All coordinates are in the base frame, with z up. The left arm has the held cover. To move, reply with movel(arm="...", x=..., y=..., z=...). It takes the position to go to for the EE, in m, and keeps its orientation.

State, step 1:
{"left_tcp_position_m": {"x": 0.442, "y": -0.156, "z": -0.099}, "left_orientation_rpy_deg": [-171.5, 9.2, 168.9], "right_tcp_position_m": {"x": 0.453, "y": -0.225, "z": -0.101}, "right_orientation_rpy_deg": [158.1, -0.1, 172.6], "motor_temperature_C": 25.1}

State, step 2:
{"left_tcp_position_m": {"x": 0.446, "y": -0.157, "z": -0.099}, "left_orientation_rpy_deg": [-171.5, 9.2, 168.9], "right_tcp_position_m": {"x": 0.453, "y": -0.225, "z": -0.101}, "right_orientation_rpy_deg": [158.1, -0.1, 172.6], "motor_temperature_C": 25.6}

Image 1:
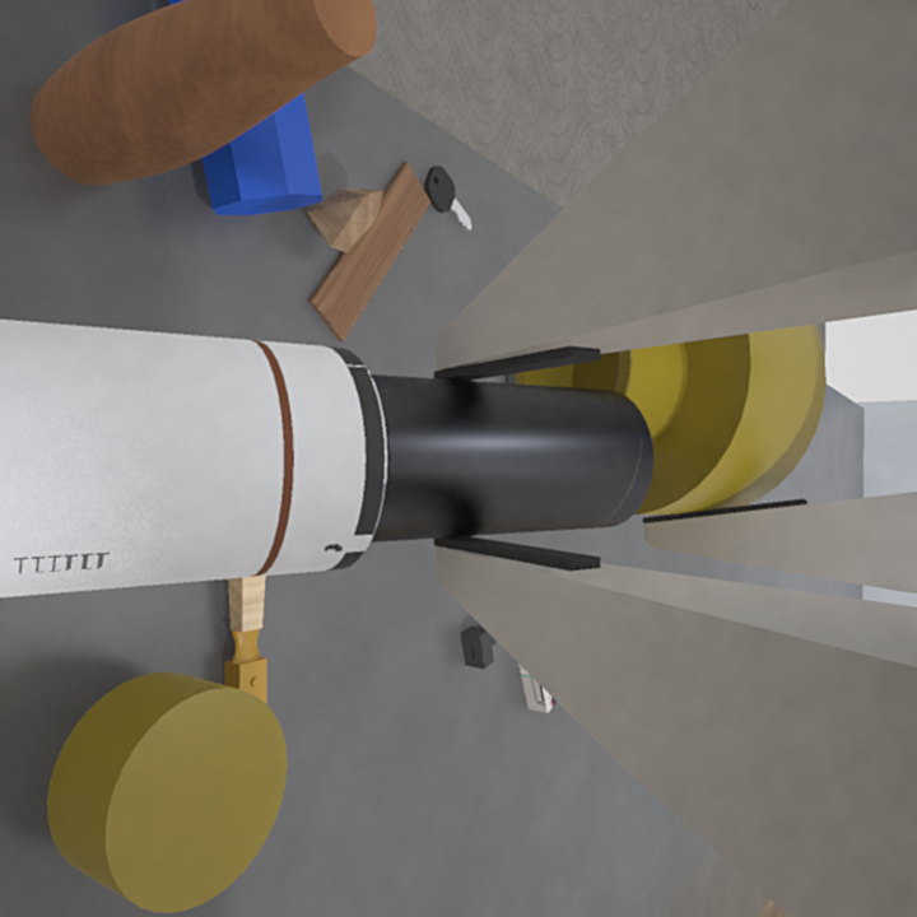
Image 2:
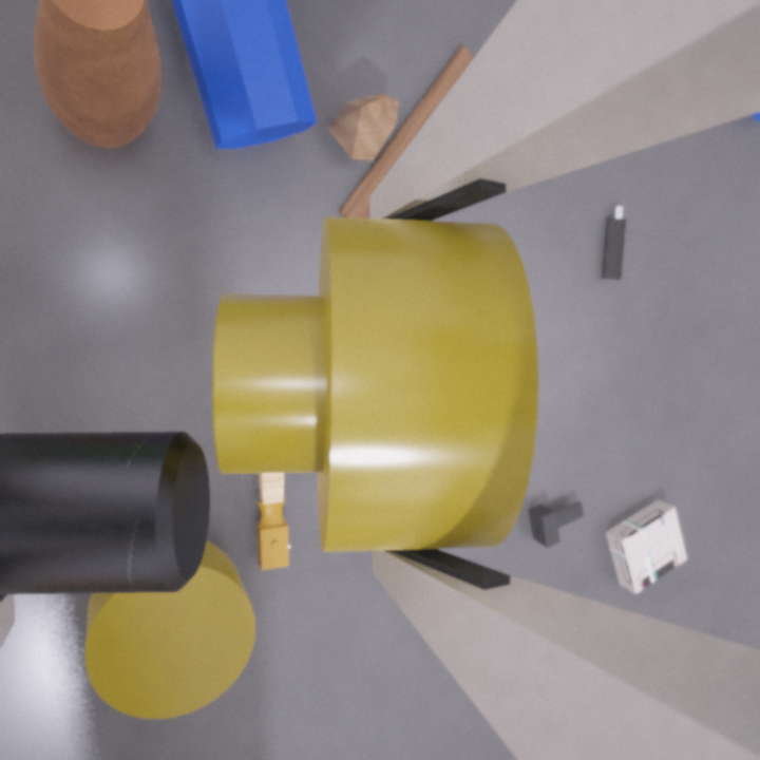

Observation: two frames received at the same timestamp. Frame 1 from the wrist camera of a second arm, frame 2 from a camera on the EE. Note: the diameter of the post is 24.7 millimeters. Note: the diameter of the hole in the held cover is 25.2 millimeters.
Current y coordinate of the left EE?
-0.157
